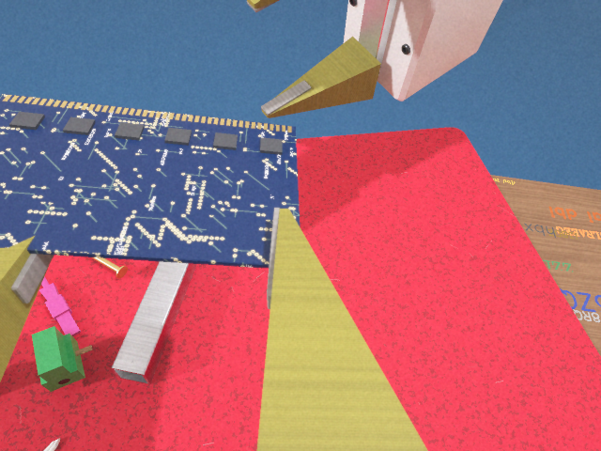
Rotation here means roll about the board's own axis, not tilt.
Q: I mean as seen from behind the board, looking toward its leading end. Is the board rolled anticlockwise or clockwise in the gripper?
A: clockwise

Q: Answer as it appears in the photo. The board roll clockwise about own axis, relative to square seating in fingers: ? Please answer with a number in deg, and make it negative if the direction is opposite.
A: 7

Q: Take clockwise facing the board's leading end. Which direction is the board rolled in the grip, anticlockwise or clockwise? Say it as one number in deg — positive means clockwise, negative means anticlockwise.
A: -7
